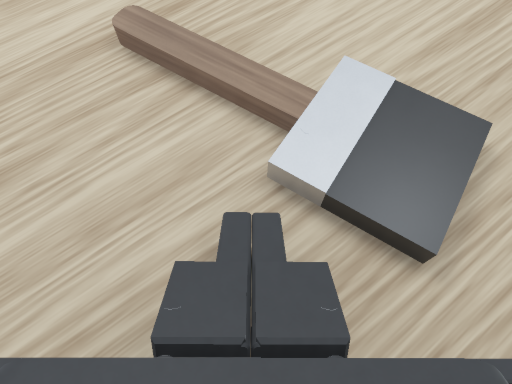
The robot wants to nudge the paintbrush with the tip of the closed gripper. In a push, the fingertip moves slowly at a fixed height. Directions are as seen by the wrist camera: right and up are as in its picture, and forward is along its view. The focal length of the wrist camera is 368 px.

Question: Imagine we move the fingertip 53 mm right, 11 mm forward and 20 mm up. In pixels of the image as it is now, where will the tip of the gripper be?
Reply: (383, 184)

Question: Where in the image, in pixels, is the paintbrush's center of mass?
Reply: (318, 119)

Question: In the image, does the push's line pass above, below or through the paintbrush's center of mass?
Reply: Below it

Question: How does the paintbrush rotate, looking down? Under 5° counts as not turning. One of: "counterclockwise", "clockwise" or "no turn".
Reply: counterclockwise
